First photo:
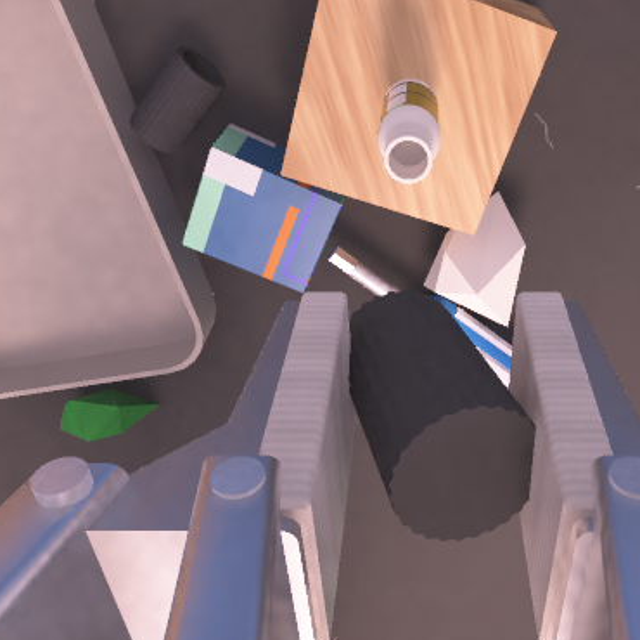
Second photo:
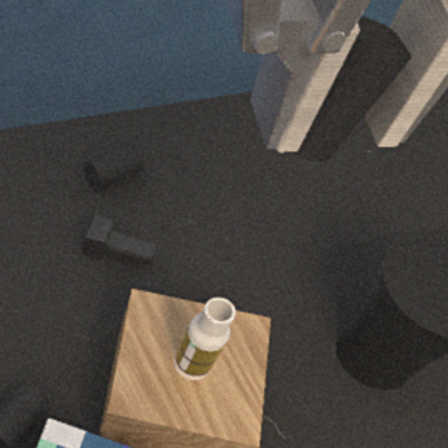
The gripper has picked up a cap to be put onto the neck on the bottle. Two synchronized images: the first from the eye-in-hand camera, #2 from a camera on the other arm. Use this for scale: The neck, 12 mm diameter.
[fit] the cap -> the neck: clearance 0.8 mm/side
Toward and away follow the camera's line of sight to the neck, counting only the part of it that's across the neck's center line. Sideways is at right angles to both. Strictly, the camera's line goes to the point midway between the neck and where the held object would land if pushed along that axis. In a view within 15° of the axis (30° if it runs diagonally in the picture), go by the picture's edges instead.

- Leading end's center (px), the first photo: (398, 347)
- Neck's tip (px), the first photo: (408, 160)
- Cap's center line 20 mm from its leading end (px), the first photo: (440, 423)
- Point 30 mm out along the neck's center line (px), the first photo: (405, 209)
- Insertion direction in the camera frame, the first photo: [0.00, -0.59, 0.81]
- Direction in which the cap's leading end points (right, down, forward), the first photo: [-0.28, -0.47, 0.84]
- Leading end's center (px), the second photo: (303, 140)
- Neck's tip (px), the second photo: (220, 310)
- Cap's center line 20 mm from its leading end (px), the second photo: (351, 76)
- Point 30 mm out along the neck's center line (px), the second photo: (244, 265)
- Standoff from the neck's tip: 85.2 mm
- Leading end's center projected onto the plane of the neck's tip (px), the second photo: (218, 304)
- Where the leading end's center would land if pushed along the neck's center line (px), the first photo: (408, 149)
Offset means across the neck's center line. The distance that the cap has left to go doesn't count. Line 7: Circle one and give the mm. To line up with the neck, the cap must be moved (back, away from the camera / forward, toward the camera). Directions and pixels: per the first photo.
Back, away from the camera, 2.8 mm
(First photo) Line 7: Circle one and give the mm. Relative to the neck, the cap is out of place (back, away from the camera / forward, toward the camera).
Forward, toward the camera, 2.8 mm
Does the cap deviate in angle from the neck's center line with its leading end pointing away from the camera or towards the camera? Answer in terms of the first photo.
Away
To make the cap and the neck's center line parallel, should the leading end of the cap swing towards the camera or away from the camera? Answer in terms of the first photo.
Towards
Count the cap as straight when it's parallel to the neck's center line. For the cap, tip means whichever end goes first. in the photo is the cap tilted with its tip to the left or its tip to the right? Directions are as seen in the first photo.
left
